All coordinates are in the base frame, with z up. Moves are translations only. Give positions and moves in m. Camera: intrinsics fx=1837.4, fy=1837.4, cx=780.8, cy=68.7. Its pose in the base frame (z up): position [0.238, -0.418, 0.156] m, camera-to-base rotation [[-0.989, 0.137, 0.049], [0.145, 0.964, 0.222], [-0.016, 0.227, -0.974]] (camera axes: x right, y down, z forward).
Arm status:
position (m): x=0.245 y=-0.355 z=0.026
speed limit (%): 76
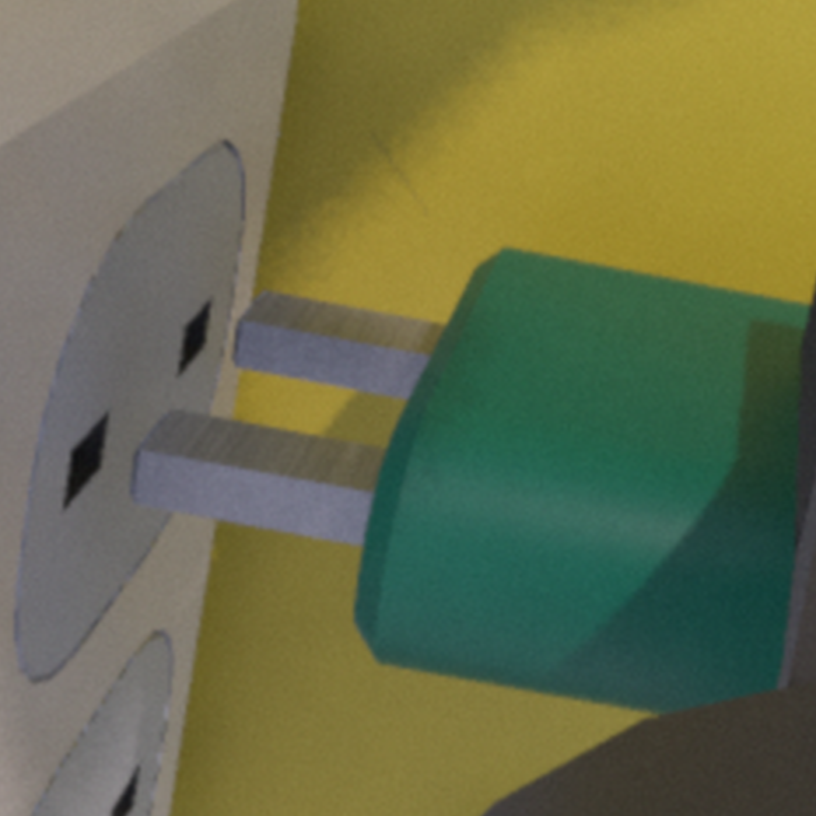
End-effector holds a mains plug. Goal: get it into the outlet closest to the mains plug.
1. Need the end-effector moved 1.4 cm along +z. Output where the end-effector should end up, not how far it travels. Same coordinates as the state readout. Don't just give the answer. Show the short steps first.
Now at x=0.245 y=-0.355 z=0.026
Move by x=0.000 y=0.000 z=0.014
x: 0.245 + 0.000 = 0.245
y: -0.355 + 0.000 = -0.355
z: 0.026 + 0.014 = 0.040
Final answer: x=0.245 y=-0.355 z=0.040
